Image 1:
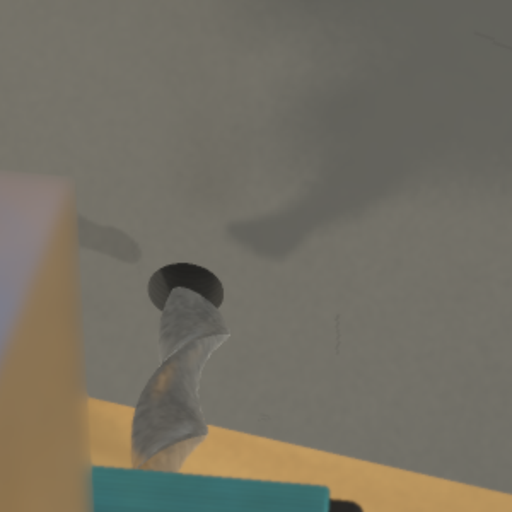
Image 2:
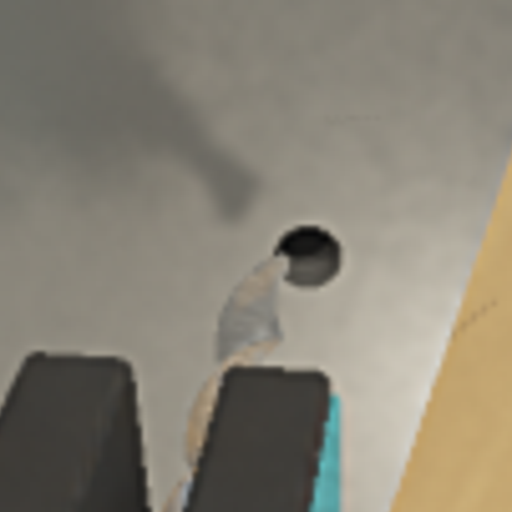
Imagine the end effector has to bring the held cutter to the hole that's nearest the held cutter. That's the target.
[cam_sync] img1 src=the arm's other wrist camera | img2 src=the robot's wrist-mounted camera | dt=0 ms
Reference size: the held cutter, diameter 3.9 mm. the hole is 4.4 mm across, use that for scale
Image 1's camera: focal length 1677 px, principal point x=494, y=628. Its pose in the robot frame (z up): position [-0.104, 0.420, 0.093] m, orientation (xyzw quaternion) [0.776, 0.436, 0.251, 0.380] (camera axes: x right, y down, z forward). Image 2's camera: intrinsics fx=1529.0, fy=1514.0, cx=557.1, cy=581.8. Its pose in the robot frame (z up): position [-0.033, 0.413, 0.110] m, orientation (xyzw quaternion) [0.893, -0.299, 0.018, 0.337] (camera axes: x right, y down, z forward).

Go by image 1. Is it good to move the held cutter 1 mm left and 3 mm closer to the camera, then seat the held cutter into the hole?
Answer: No. That move goes the wrong way. Tilt the held cutter's tail end 5° right and 12° farther from the camera, pivoting on its leading end. Shift the held cutter 1 mm left and 3 mm farther from the camera. Then guide it straight in.
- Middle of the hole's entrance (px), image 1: x=185, y=291
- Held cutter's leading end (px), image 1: x=199, y=311
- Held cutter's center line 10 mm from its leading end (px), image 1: x=174, y=410
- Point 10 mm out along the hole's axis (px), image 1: x=176, y=416
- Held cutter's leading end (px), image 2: x=266, y=276
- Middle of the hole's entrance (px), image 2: x=308, y=257
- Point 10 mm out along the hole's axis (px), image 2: x=326, y=329
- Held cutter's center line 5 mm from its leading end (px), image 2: x=255, y=318
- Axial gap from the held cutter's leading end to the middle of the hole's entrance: 5 mm
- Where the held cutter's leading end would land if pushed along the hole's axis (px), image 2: x=260, y=243
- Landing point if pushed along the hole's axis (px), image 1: x=203, y=253
